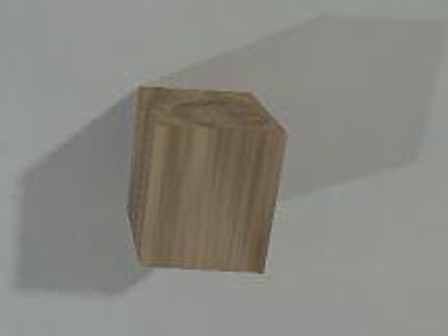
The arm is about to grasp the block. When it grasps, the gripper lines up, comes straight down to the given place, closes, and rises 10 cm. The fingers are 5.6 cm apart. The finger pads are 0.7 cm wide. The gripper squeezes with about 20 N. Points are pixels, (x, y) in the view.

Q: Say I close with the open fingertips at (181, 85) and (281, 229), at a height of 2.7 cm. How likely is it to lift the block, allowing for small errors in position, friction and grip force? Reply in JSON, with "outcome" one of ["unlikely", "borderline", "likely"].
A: {"outcome": "borderline"}
